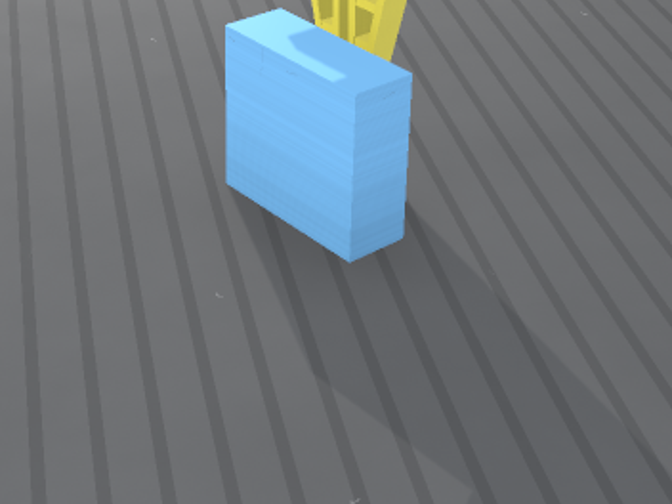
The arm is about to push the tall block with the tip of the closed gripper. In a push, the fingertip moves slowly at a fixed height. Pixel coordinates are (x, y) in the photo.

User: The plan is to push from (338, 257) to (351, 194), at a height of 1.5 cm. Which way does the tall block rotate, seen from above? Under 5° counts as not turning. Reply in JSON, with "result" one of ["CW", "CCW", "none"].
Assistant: {"result": "CCW"}
